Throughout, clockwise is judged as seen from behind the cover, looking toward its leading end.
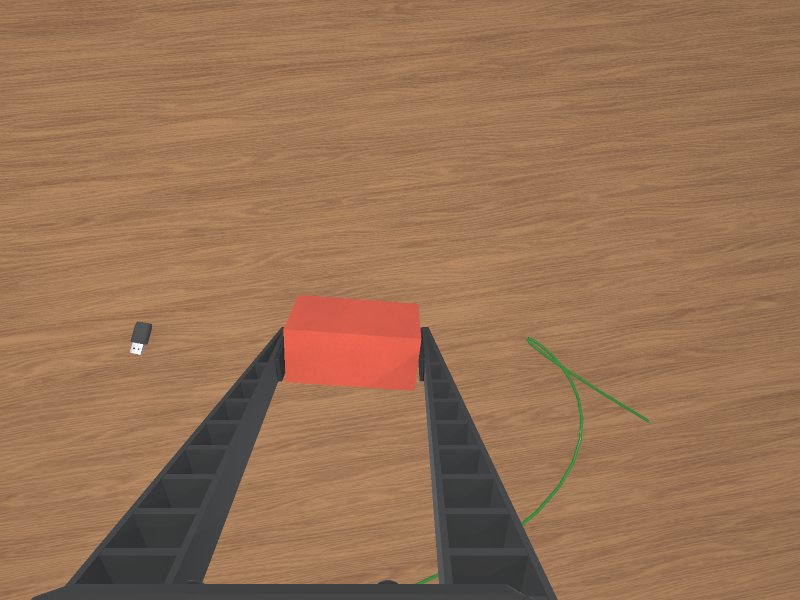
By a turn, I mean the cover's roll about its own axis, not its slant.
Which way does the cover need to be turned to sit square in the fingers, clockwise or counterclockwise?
Counterclockwise
